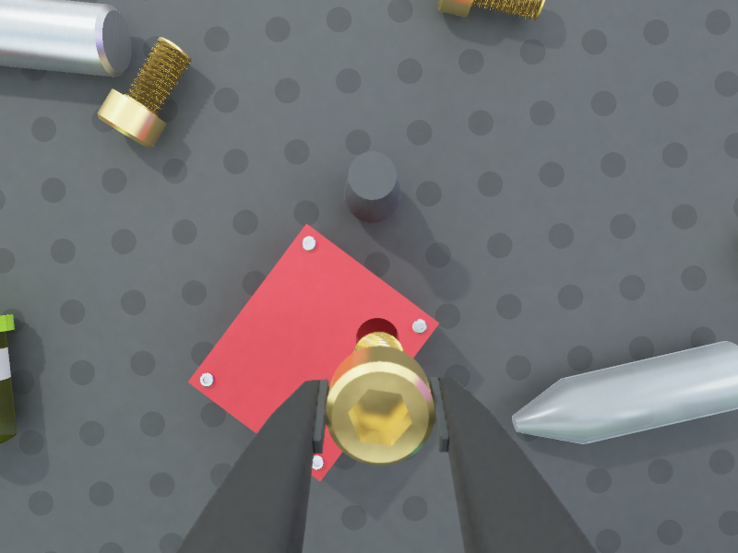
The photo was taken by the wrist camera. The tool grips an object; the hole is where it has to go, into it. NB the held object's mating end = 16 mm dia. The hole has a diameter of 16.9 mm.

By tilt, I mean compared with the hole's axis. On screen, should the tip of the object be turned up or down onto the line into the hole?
down
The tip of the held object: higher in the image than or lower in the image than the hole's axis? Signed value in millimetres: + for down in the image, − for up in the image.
-0.2
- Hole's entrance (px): (377, 339)
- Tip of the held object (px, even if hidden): (378, 355)
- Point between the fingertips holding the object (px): (379, 384)
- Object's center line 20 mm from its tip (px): (379, 379)
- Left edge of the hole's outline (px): (355, 339)
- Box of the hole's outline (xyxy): [355, 317, 399, 361]
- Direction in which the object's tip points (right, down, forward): [0.01, -0.16, 0.99]
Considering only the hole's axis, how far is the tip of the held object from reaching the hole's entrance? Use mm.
Unclear when looking along the axis: about 28 to 48 mm. A side view would help.
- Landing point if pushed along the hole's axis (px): (377, 339)
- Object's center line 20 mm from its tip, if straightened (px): (379, 367)
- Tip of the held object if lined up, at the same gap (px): (378, 356)
